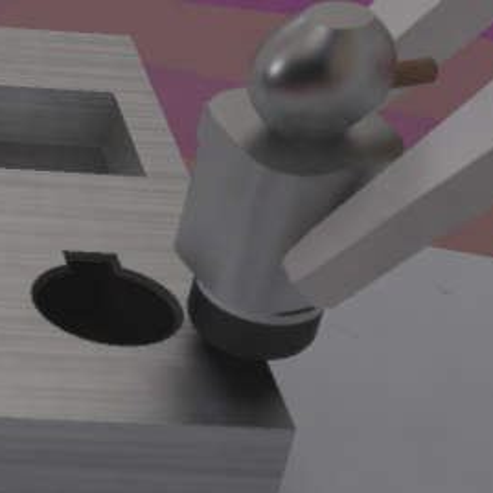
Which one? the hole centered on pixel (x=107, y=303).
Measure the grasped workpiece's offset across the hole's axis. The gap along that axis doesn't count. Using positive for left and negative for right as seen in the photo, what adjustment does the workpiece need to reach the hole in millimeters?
+18 mm

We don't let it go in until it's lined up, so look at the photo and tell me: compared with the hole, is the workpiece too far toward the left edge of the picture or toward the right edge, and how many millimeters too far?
Toward the right edge, 18 mm

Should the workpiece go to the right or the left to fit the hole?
It should go to the left.

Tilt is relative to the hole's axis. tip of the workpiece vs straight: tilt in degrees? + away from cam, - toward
+4°

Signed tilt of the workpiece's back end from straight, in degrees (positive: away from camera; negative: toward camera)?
-4°

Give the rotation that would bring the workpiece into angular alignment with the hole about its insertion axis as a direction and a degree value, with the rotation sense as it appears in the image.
clockwise 20 deg

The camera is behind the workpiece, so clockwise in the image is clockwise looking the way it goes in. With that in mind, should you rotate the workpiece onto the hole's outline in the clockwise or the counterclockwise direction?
Rotate it in the clockwise direction.

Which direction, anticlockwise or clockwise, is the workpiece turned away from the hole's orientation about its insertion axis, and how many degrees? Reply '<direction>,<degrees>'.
anticlockwise,20
